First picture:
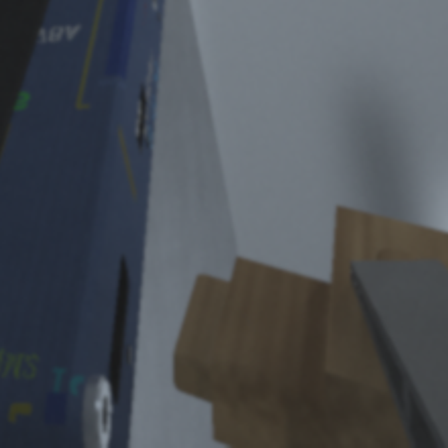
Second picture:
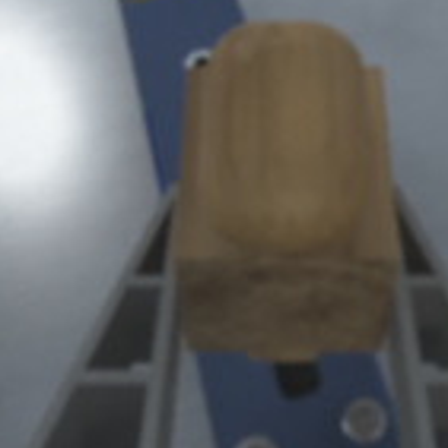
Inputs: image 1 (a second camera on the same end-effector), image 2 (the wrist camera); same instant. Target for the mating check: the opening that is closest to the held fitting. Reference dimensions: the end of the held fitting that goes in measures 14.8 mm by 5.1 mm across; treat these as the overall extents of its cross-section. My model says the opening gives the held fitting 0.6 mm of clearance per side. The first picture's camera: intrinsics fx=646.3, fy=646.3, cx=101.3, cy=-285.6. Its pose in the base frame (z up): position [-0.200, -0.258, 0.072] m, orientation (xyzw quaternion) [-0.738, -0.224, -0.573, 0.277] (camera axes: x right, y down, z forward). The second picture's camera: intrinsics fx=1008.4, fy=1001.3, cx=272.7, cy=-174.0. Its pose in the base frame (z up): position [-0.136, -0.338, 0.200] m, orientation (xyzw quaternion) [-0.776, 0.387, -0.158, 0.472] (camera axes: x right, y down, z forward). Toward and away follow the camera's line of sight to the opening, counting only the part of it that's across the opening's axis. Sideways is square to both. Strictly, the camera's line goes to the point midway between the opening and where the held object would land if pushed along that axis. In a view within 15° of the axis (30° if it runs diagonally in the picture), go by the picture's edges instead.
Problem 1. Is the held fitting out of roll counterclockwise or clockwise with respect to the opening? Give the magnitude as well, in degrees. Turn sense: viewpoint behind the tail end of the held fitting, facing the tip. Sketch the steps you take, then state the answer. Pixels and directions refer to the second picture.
Across its tip, its midline runs from [267, 313] to [298, 313]
Matched to the opening, that would run from [268, 317] to [297, 309]
So it's rolled about 16° clockwise
=> Clockwise, 16 degrees
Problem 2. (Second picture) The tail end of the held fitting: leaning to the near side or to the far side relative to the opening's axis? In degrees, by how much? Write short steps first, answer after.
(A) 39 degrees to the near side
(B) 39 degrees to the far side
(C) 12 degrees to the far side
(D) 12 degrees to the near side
Tip at [282, 313]
50 mm back along its center line: [285, 146]
If it were straight, that would be at [239, 86]
The difference has a component of 61.4 px to the near side
At about 5.75 px/mm, that's 61.4 / 5.75 = 10.7 mm
Its tail end leans asin(10.7 / 50) = 12° that way, so its tip points to the far side
=> D
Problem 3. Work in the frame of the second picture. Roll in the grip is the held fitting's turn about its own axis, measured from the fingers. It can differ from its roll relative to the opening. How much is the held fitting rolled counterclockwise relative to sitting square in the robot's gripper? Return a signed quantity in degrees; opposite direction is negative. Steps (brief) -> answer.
Across its tip, its midline runs from [267, 313] to [298, 313]
Square in the fingers, that would run from [267, 313] to [298, 313]
So it's rolled about 0°
=> 0
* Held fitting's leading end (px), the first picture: [186, 326]
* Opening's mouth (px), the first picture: [119, 324]
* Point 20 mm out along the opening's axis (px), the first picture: [258, 328]
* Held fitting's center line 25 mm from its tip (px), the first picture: [375, 390]
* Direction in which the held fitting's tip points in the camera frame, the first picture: [-0.92, 0.03, 0.38]
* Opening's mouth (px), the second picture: [289, 349]
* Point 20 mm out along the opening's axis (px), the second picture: [275, 273]
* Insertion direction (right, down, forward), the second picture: [0.12, 0.86, 0.50]
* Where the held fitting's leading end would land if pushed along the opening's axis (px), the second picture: [289, 350]
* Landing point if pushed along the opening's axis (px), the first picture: [119, 324]
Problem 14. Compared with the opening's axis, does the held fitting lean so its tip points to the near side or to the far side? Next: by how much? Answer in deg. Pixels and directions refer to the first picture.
Far side, 4 degrees
